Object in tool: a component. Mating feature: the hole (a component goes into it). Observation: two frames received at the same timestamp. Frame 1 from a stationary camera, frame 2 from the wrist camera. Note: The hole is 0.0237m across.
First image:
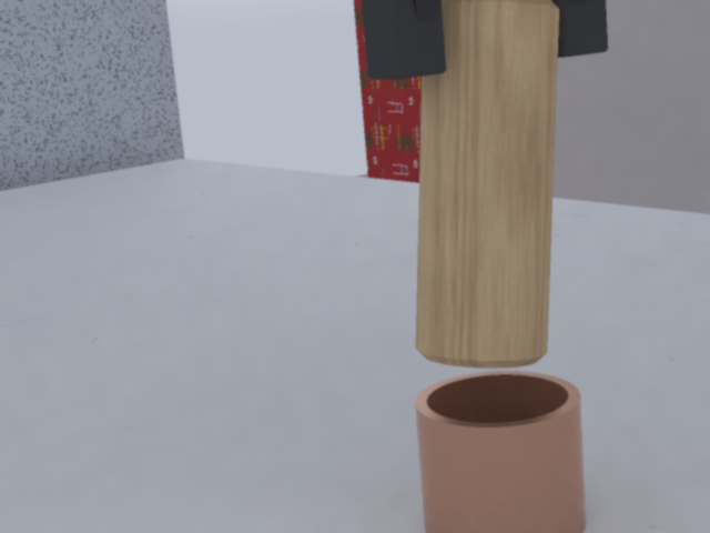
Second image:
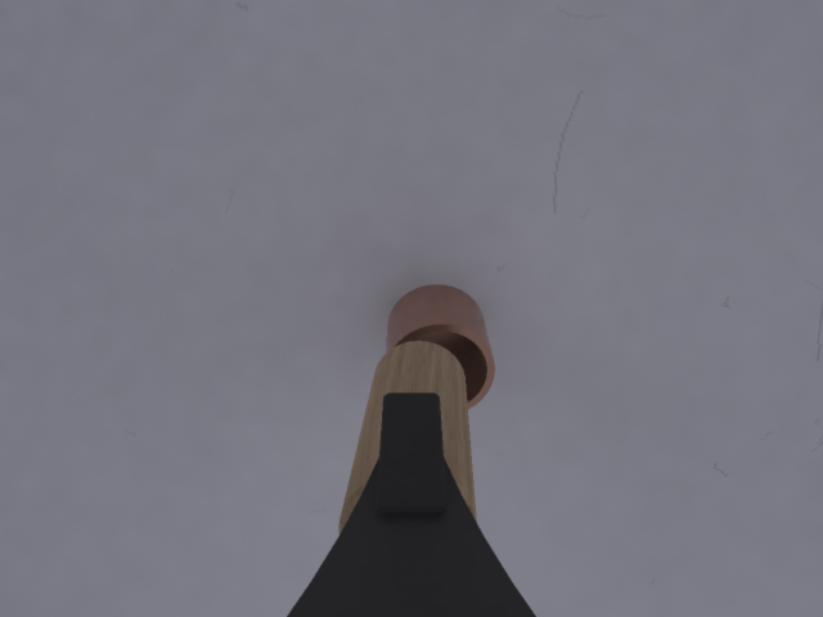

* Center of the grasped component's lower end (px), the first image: [480, 357]
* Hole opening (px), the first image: [497, 397]
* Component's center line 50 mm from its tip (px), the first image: [489, 61]
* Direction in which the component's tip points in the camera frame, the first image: [-0.02, 0.99, 0.10]
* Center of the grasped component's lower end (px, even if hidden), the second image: [419, 381]
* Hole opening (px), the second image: [440, 372]
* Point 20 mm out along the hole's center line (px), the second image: [445, 420]
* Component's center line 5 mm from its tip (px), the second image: [418, 390]
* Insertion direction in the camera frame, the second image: [-0.02, -0.45, 0.89]
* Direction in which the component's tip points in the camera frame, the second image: [0.04, -0.31, 0.95]
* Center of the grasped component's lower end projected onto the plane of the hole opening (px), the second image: [418, 369]
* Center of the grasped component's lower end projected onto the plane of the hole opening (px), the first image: [482, 388]
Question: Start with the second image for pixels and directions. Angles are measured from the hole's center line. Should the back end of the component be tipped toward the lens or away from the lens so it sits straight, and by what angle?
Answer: Away from the lens, 9°
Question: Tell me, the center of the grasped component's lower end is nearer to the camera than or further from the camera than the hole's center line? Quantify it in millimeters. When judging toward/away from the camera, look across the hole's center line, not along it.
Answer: Nearer, 1.4 mm
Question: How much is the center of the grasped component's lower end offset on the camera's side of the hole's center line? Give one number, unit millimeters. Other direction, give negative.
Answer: 1.4
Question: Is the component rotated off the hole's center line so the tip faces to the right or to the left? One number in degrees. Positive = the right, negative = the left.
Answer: 3
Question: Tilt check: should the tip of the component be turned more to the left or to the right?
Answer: left
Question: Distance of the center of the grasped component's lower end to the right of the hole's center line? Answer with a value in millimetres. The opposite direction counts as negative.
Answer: -5.3
